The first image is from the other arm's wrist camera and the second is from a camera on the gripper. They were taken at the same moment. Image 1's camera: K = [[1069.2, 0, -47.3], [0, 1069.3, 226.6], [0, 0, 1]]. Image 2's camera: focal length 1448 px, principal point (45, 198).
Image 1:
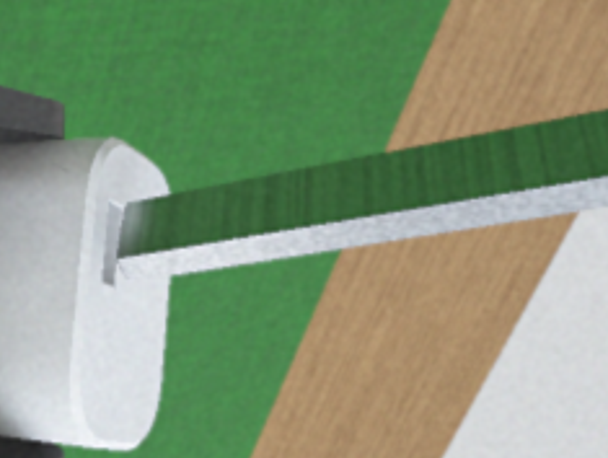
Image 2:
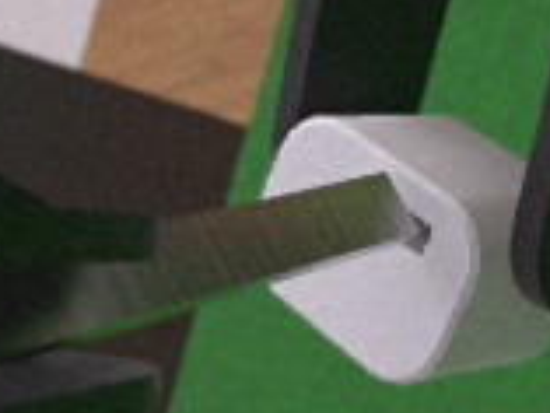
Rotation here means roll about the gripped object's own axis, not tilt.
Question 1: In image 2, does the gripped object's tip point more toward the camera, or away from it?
Away

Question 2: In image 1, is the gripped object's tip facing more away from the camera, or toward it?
Away

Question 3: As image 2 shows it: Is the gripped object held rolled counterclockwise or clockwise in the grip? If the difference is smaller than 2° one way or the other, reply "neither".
Counterclockwise
